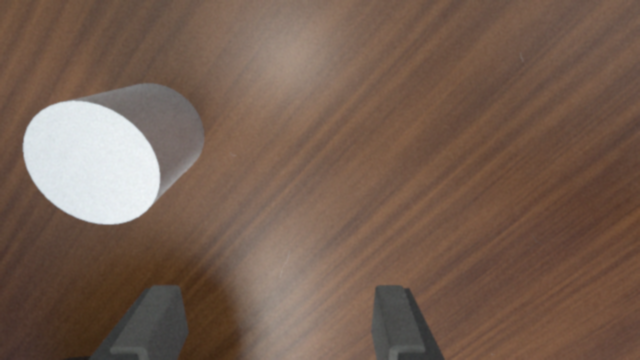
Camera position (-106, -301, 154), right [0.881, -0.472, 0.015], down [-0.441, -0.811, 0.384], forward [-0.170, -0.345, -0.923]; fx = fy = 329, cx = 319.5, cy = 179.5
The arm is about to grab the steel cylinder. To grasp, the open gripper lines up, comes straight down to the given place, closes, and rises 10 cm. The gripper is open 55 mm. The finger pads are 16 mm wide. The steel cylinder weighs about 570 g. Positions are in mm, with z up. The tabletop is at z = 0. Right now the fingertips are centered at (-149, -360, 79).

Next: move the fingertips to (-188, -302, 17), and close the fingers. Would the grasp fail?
No.
